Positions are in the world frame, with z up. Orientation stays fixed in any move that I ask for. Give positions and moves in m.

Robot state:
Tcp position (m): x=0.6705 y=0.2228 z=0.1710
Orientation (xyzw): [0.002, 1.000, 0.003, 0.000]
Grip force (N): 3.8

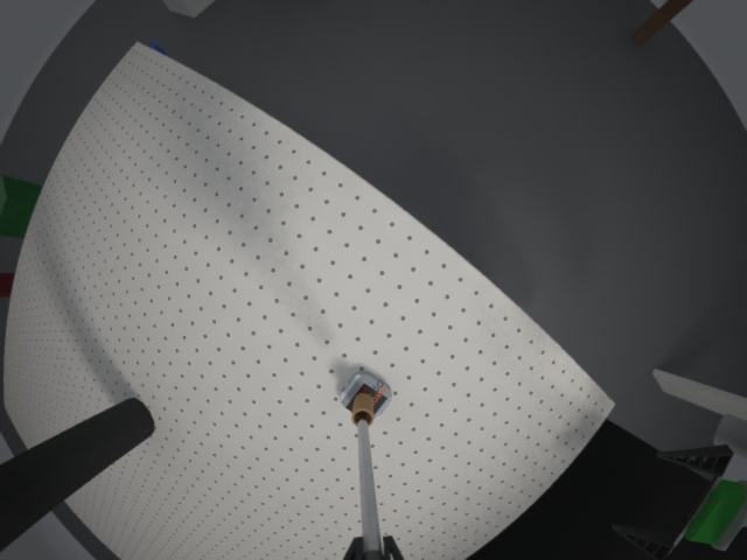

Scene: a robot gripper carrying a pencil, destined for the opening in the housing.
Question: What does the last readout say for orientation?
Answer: [0.002, 1.000, 0.003, 0.000]
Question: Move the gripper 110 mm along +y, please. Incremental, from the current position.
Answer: x=0.0000 y=0.1100 z=0.0000
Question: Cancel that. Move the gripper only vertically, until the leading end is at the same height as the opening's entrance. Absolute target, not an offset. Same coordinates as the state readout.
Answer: x=0.6705 y=0.2228 z=0.1559
